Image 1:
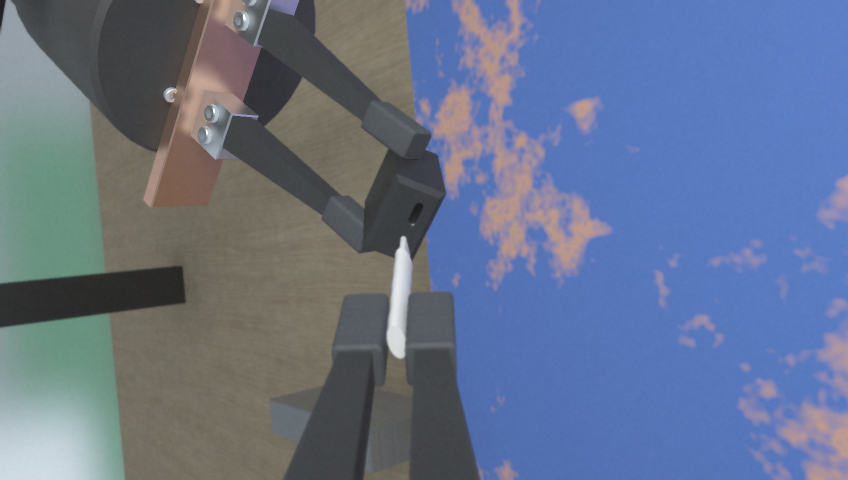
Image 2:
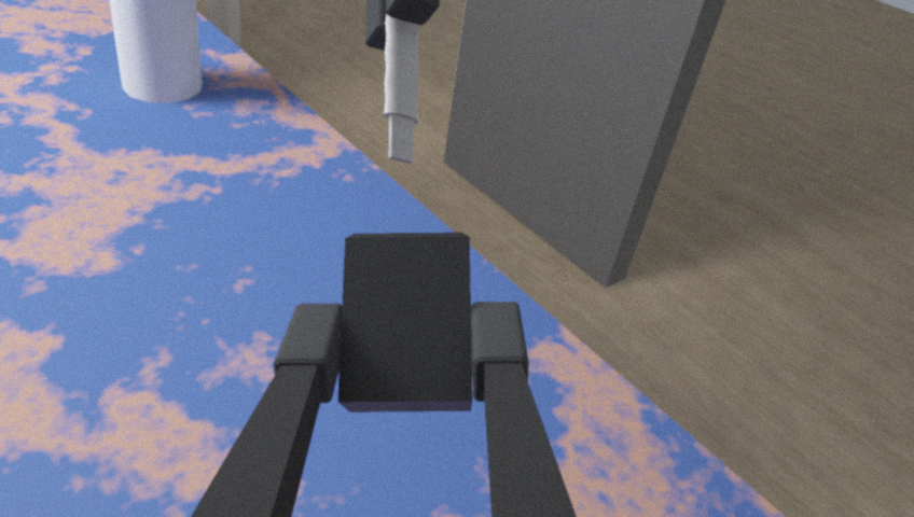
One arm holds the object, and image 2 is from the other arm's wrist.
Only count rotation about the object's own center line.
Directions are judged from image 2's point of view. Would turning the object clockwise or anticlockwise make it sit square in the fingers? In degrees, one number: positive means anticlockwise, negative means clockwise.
9
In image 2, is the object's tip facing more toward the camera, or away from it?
Toward
